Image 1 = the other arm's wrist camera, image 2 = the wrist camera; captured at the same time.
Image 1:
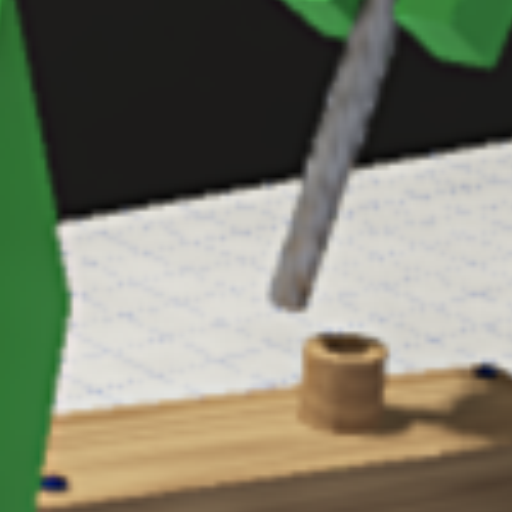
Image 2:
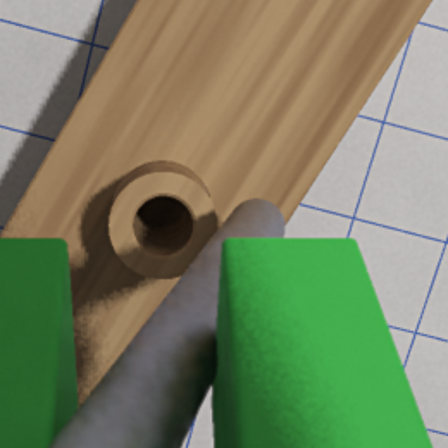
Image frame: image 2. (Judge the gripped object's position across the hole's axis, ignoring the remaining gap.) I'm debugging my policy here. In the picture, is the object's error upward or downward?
Upward
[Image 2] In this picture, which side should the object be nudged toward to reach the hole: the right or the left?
It should be nudged toward the left.
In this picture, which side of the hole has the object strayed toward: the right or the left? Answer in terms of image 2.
It has strayed toward the right.
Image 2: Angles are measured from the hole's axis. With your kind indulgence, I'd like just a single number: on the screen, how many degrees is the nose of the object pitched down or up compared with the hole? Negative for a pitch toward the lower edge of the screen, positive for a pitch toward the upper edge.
+2°
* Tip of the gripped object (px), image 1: [287, 301]
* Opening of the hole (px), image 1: [346, 346]
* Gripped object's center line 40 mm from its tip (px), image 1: [361, 69]
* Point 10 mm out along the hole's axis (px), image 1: [351, 285]
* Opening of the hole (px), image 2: [163, 226]
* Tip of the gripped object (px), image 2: [256, 227]
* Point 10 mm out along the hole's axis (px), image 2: [164, 241]
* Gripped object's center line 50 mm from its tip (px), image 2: [170, 364]
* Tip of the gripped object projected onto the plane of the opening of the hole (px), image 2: [252, 220]
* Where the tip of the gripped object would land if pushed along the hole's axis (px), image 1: [284, 331]
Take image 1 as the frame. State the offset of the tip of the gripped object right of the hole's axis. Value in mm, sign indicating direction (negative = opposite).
-9.8
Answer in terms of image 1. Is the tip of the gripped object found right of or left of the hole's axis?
Left
